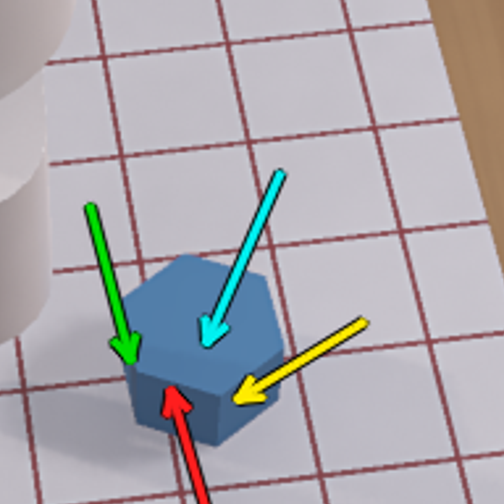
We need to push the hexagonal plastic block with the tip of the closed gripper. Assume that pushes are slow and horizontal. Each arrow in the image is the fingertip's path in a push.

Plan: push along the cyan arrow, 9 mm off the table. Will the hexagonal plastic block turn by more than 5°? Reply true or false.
false
